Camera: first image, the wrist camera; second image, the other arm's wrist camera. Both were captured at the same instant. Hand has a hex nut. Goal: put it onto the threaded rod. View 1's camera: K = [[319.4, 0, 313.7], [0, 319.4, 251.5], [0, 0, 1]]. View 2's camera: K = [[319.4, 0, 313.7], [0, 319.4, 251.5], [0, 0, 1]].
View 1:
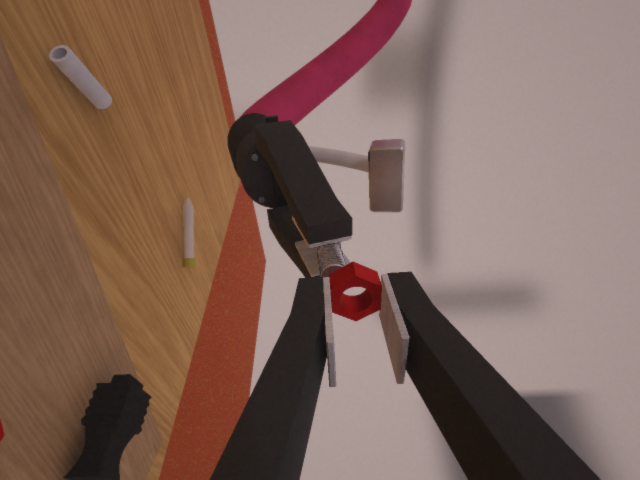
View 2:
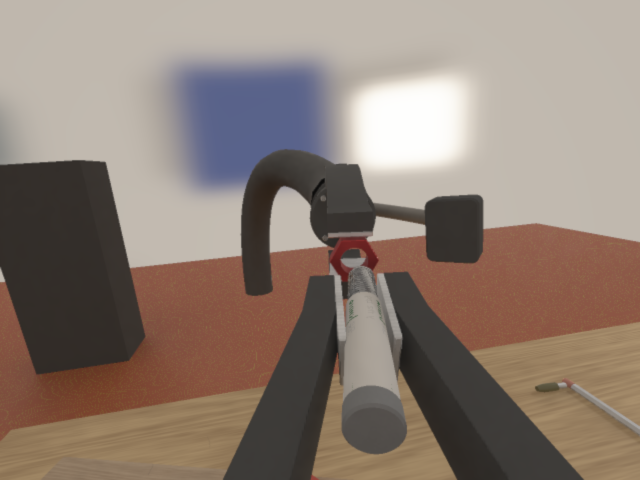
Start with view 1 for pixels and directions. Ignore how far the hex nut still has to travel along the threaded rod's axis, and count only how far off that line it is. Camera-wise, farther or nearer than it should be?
Farther
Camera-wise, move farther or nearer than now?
Nearer
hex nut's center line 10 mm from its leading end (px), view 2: (352, 255)
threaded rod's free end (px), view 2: (361, 277)
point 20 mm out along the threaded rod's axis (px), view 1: (340, 307)
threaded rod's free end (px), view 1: (334, 277)
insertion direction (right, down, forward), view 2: [-0.11, 0.31, -0.95]
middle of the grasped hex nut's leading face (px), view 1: (353, 283)
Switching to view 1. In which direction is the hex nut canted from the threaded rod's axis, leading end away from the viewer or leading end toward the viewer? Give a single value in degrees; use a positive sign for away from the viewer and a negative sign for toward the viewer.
-3
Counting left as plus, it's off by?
-6.6 mm
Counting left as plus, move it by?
6.6 mm
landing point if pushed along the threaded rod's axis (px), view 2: (354, 262)
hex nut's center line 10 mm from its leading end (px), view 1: (355, 299)
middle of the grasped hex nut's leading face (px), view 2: (354, 261)
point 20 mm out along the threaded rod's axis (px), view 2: (360, 262)
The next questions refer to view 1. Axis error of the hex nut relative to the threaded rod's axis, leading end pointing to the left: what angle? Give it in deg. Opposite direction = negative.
-4
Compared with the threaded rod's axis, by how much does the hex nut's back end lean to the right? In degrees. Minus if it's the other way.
-4
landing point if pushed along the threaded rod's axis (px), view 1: (352, 281)
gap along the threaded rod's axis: 1.6 mm
